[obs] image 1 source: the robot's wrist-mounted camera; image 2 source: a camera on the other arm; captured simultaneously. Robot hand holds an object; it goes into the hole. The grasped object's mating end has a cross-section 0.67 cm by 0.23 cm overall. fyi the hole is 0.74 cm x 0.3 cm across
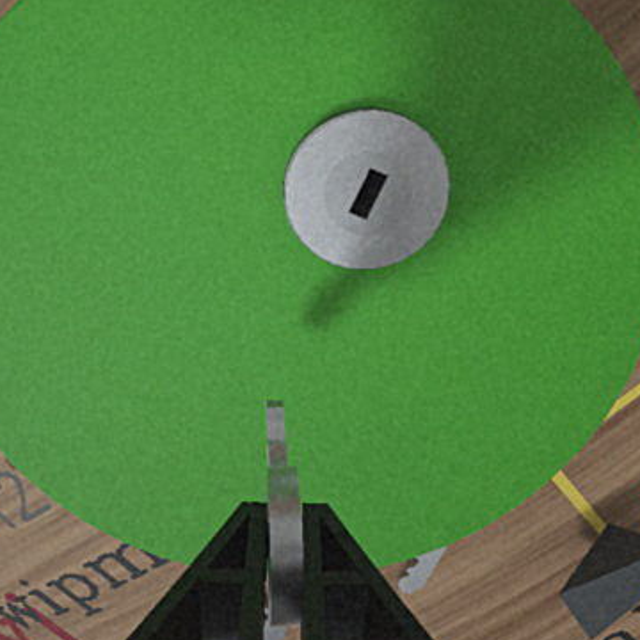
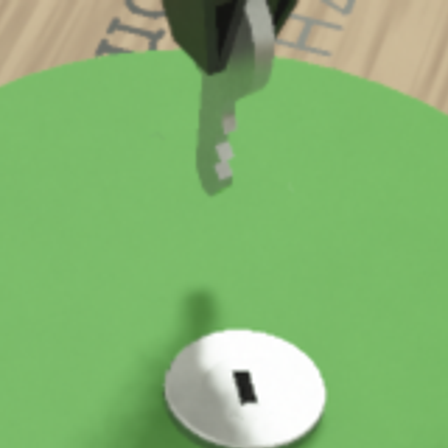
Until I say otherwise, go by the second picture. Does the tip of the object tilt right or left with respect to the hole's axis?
right

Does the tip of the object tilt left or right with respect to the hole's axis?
right

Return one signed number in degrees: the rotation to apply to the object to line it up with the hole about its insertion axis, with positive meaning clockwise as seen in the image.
23

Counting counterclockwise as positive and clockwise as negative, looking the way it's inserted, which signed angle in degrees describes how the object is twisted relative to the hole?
23°

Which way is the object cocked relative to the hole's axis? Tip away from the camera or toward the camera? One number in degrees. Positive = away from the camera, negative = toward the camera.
+1

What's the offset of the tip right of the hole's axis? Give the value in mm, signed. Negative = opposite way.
-9.5

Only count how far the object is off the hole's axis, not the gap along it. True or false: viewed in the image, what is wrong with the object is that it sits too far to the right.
False

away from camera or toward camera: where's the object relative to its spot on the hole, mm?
away from camera, 31.2 mm

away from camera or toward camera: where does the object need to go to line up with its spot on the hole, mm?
toward camera, 31.2 mm

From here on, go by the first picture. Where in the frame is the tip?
(273, 405)

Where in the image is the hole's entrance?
(368, 194)

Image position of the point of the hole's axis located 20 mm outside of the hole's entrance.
(386, 248)

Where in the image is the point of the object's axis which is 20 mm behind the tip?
(279, 496)

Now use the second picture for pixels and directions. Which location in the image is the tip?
(212, 190)

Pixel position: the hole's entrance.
(245, 387)

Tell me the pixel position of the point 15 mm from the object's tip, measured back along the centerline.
(219, 109)

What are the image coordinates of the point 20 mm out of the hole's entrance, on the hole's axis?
(262, 285)

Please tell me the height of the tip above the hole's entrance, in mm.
9.4

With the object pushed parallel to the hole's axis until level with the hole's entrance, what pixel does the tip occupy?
(206, 238)

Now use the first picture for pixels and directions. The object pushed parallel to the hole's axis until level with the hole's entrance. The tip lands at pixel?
(273, 372)

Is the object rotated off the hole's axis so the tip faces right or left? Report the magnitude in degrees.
2 degrees left

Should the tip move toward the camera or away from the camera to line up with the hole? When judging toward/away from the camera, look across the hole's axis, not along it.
toward
